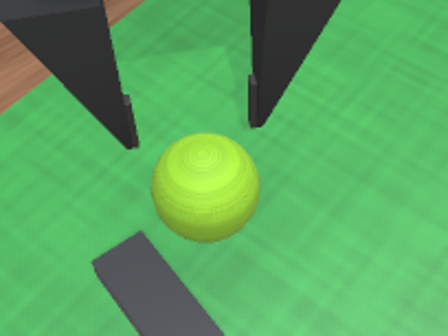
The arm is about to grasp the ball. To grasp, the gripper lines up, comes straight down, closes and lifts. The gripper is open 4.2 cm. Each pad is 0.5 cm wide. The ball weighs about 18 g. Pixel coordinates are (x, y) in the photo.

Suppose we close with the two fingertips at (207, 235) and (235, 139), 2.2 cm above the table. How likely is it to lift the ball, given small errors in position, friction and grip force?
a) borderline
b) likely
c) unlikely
b
